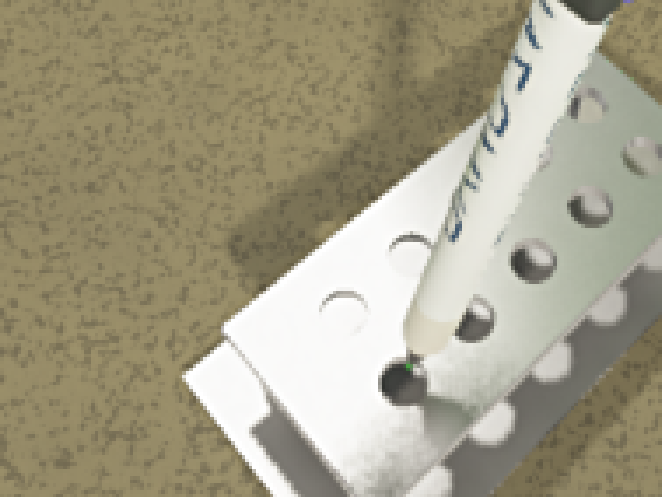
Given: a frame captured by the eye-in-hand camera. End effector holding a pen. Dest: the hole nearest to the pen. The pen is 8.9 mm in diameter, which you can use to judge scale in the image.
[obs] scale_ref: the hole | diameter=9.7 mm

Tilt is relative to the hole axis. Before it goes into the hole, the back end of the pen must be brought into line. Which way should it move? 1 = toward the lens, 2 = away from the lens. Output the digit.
1
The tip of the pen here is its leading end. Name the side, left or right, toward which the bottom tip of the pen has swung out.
left
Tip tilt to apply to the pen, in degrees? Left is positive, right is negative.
-8°
